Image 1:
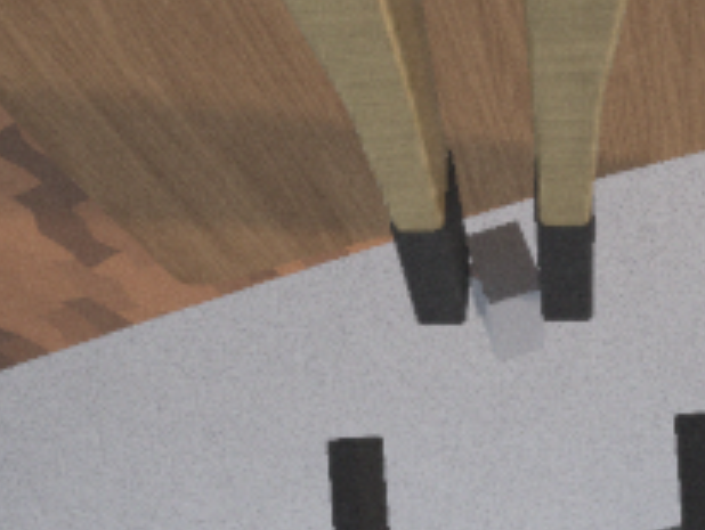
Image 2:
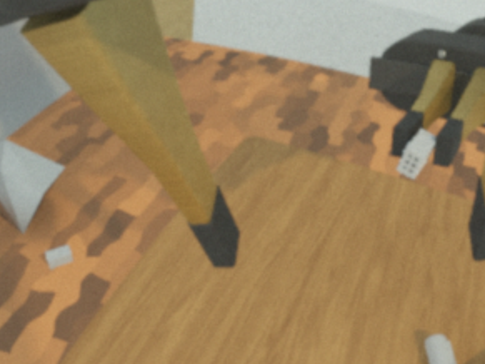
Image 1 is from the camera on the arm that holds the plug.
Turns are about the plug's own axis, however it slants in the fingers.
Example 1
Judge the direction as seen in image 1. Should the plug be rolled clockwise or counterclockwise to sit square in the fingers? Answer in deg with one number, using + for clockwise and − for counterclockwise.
+18.2
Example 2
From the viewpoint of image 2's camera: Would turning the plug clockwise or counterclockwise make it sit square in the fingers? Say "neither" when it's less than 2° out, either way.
counterclockwise
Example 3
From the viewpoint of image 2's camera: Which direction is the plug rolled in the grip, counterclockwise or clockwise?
clockwise
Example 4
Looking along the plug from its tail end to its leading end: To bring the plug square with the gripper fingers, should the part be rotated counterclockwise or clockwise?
clockwise
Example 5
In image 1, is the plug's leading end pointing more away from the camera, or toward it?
away
